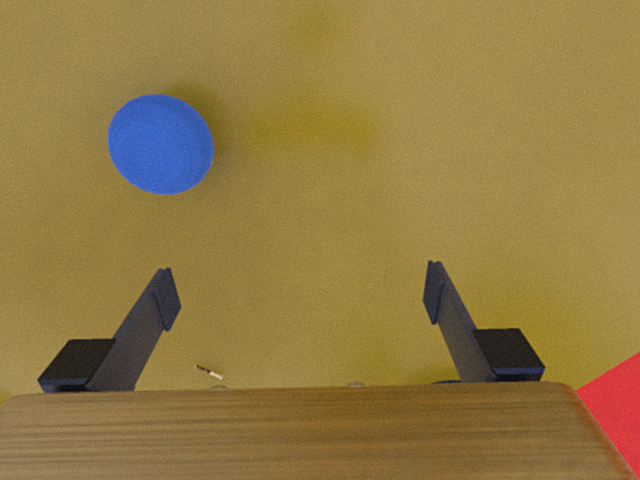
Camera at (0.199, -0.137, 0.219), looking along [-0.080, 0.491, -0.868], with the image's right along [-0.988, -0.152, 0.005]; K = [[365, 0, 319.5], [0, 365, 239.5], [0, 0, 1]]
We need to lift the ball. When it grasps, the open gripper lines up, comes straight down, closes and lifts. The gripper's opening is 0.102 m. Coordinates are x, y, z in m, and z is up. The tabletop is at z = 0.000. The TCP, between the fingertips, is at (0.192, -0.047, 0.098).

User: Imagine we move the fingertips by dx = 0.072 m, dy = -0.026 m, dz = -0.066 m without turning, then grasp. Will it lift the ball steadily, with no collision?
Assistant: Yes.

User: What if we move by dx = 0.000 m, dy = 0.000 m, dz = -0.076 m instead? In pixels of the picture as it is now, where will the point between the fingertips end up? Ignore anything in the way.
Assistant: (305, 206)

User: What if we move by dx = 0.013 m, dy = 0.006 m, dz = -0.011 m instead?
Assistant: (271, 276)

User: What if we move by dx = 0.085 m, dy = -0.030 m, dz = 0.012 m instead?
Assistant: (49, 200)

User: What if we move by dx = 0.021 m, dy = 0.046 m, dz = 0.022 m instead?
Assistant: (235, 397)
